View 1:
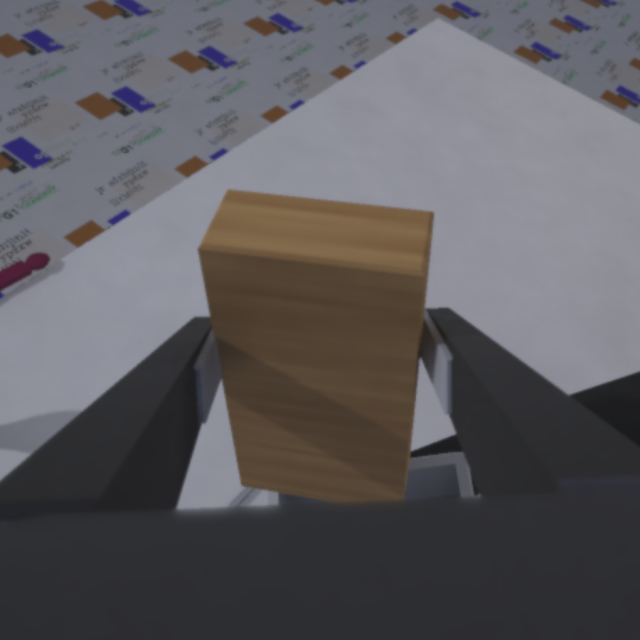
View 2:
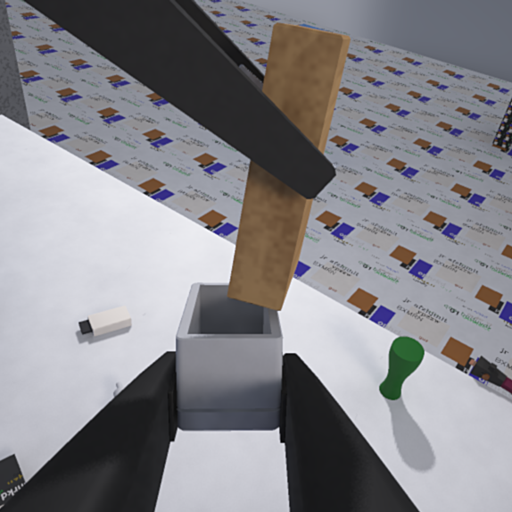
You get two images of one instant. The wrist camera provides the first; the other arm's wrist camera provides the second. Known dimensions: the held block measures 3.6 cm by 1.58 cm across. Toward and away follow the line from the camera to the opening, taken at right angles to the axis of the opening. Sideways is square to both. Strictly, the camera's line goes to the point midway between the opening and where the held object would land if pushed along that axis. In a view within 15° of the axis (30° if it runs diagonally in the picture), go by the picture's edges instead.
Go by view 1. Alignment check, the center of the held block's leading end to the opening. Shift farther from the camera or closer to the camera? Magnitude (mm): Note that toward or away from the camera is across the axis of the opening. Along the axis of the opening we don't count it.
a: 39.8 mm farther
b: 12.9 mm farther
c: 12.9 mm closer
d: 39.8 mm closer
c
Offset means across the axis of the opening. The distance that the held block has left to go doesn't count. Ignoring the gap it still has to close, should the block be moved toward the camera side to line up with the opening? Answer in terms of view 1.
Yes
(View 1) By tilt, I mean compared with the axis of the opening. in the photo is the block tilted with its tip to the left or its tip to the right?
left
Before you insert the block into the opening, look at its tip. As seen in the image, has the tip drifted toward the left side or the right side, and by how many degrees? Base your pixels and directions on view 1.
The left side, 14 degrees
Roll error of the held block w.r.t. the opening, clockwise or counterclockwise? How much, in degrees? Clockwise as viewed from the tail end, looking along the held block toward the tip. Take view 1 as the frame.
Clockwise, 13°
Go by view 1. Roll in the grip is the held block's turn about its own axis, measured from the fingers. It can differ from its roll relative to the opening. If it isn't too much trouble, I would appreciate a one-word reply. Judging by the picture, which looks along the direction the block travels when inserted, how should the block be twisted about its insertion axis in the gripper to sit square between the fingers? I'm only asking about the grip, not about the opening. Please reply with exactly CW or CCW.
CCW
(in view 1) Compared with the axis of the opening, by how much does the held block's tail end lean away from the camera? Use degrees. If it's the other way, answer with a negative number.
3
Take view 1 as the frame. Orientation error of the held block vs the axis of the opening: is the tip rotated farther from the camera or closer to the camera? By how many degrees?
Closer, 3°
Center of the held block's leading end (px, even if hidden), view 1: [327, 470]
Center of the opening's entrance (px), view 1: [369, 522]
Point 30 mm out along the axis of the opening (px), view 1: [342, 470]
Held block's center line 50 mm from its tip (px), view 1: [322, 319]
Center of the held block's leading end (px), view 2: [266, 277]
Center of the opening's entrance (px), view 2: [231, 306]
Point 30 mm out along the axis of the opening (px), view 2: [231, 206]
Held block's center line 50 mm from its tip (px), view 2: [299, 117]
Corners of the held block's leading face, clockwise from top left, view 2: [255, 251], [296, 261], [278, 311], [229, 297]
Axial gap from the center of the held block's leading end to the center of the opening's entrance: 6.6 mm
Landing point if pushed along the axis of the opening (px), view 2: [265, 298]
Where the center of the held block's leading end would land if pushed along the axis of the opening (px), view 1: [333, 481]
